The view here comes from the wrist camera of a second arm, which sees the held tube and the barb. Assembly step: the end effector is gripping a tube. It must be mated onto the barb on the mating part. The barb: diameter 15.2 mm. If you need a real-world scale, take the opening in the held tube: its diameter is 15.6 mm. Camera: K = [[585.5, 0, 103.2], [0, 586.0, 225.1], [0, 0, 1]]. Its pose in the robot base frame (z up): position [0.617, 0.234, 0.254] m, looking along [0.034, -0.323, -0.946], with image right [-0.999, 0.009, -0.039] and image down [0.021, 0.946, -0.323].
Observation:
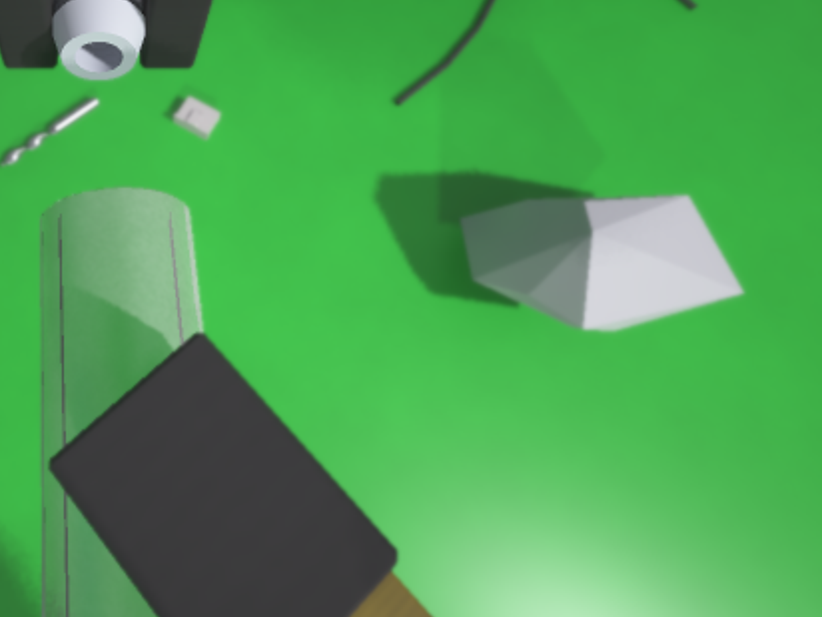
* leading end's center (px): (114, 219)
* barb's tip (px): (98, 57)
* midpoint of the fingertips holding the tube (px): (119, 409)
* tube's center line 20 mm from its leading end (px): (123, 365)
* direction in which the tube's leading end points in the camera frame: [-0.05, -0.92, 0.39]
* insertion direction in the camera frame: [-0.01, -0.93, 0.37]
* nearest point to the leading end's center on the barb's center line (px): (99, 219)
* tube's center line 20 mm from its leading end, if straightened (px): (116, 365)
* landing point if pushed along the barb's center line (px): (112, 58)
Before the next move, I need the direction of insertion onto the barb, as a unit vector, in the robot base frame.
[0.00, -1.00, -0.05]
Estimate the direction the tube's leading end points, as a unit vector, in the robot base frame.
[0.04, -1.00, -0.07]
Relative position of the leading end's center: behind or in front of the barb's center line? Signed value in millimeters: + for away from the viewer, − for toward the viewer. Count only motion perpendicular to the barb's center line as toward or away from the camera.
0.1
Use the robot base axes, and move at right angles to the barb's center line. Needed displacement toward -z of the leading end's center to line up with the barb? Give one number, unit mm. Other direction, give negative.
-0.2
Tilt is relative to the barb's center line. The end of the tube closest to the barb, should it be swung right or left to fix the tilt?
It should be swung right.
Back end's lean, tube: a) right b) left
a
